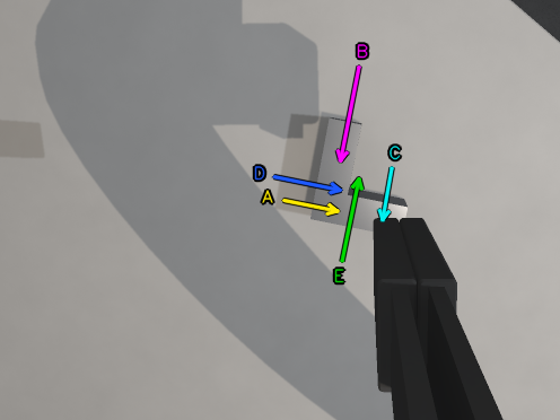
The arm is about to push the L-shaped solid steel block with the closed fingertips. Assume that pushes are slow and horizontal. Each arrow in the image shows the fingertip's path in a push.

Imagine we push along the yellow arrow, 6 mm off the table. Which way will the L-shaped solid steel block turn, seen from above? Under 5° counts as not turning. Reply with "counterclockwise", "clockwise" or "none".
counterclockwise
